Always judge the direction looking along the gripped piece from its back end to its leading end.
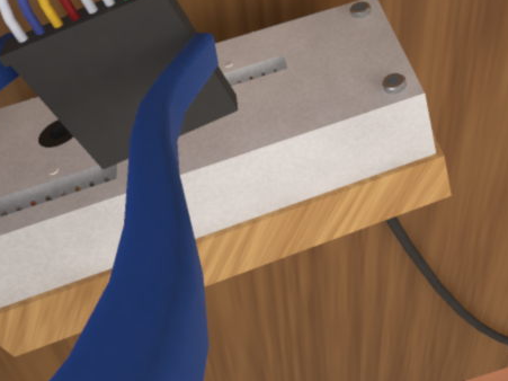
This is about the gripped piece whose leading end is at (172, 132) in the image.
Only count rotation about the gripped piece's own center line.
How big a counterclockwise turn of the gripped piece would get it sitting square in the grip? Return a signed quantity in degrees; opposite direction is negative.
-19
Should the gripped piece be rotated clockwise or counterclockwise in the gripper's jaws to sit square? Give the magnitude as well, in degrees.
19 deg clockwise
